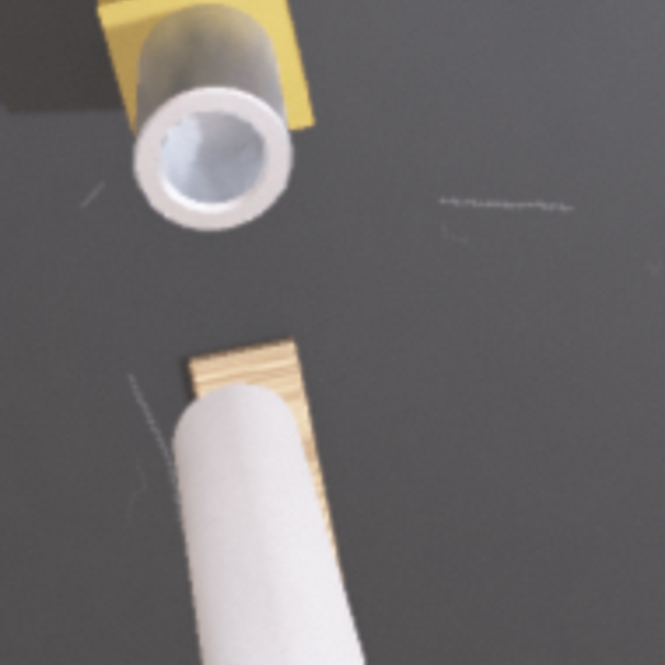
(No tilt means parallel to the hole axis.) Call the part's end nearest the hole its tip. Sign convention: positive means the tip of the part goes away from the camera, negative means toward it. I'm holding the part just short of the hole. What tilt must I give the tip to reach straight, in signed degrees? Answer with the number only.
-5
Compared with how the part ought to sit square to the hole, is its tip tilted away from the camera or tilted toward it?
Away from the camera
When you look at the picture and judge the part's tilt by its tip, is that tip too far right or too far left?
The tip is too far left.
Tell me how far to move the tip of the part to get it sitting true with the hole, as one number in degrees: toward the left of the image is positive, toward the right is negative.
-5°
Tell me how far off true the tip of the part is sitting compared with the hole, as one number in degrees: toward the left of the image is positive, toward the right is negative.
5°
